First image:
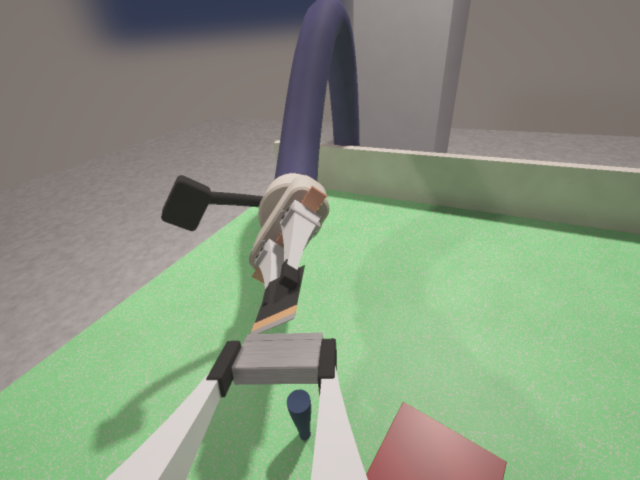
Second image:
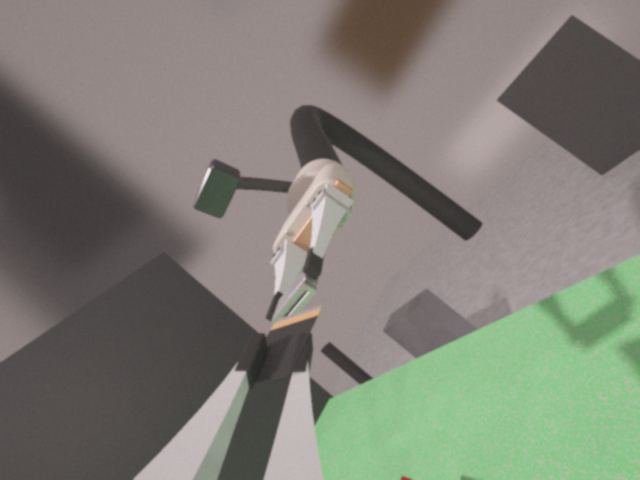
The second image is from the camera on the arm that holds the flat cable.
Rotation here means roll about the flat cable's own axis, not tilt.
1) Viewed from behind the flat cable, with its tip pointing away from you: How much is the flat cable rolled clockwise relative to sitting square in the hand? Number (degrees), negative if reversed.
-24
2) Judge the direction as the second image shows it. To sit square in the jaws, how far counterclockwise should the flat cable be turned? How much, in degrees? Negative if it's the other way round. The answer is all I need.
-24
